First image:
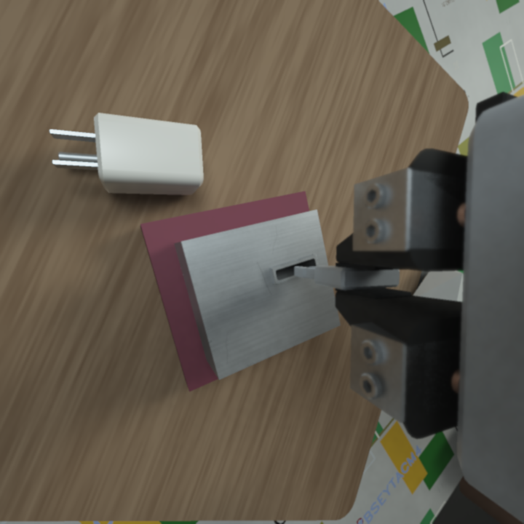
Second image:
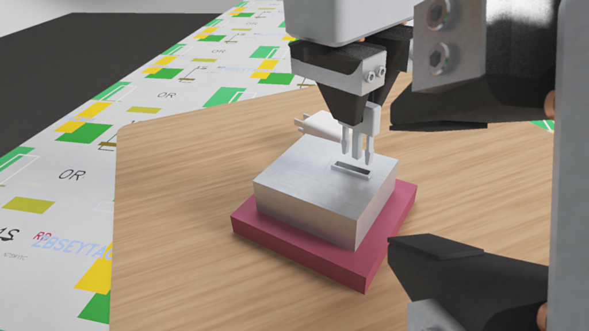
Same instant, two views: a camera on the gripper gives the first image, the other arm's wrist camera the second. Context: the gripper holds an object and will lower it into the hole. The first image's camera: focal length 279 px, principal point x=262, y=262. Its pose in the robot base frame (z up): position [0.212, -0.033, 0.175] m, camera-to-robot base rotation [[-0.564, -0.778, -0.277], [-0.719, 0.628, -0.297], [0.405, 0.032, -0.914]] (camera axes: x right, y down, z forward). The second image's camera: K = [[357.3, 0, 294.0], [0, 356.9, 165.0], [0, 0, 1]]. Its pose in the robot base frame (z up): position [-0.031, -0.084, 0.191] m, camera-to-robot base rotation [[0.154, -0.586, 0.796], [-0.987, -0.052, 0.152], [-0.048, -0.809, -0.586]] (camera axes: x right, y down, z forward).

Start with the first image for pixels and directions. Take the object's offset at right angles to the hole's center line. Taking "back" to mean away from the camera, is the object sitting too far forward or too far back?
too far back
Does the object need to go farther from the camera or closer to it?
Closer to the camera, by 3.5 mm.
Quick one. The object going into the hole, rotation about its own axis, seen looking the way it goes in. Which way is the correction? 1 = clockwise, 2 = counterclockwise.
2
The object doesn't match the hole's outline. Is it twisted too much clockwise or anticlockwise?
clockwise
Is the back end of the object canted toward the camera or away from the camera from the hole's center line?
Toward
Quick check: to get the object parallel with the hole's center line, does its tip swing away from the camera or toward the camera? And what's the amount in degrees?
Toward, 2°
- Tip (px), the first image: x=313, y=270
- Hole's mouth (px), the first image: x=296, y=269
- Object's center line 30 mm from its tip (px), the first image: x=355, y=276
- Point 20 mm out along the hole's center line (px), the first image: x=319, y=271
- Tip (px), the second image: x=356, y=157
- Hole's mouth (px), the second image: x=352, y=167
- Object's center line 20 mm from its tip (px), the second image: x=357, y=130
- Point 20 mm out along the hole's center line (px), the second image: x=353, y=141
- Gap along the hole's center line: 9.7 mm
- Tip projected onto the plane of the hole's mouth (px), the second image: x=355, y=170
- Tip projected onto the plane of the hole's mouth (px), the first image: x=302, y=269
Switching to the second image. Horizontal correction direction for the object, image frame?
left
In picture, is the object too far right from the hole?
Yes
